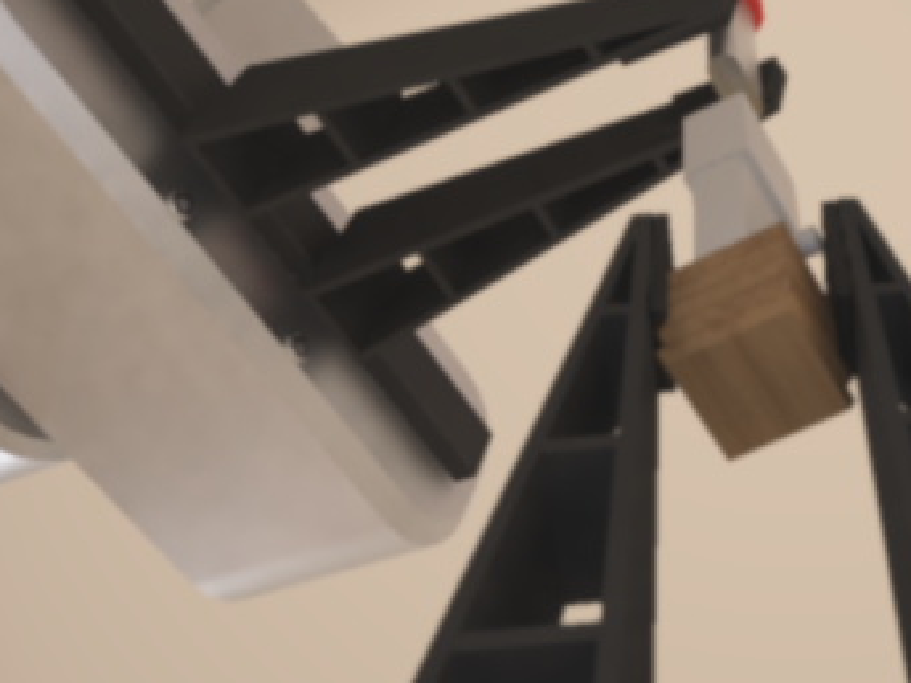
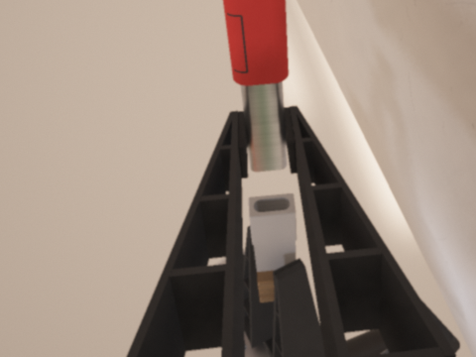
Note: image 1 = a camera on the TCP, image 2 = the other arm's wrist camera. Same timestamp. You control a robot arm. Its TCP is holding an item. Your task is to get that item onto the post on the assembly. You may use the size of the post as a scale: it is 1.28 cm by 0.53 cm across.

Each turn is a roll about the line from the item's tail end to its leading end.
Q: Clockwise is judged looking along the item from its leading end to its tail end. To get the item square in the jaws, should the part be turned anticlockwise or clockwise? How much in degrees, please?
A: anticlockwise, 22.8°
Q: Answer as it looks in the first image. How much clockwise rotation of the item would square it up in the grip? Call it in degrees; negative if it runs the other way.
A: +22.8
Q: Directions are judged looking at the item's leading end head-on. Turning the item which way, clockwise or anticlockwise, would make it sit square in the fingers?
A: anticlockwise
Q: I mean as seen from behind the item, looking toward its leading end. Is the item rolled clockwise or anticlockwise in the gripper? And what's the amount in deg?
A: anticlockwise, 22.8°
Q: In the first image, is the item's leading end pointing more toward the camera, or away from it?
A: away
